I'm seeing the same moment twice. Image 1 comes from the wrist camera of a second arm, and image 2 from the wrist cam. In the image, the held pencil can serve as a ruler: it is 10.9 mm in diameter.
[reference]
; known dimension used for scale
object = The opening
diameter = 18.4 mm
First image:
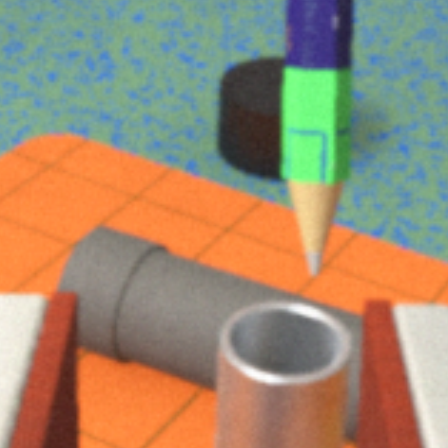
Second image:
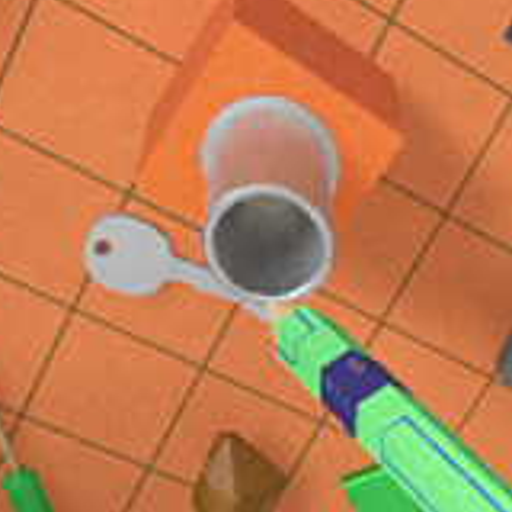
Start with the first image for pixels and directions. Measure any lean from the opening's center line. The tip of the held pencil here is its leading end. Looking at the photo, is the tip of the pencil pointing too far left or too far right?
It's pointing too far right.

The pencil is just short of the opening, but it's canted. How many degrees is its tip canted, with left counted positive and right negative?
-3°

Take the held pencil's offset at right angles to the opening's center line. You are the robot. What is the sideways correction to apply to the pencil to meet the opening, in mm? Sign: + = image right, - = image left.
-3.8 mm

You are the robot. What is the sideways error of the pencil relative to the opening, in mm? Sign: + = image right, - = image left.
+3.8 mm

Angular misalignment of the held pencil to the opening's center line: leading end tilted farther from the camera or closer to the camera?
closer

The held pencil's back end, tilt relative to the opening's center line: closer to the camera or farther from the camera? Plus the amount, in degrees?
21° farther
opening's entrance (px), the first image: [286, 339]
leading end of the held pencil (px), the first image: [314, 274]
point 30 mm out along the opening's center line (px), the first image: [297, 184]
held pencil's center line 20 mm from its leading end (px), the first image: [317, 152]
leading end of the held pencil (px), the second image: [268, 301]
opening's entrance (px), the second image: [268, 247]
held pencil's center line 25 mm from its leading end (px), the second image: [326, 358]
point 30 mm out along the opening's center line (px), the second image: [266, 322]
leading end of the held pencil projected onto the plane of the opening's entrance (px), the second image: [268, 268]
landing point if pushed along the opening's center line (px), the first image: [309, 341]

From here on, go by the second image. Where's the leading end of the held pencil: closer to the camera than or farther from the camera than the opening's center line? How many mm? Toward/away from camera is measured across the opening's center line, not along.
3.8 mm farther

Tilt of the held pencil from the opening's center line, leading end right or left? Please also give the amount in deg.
21° left
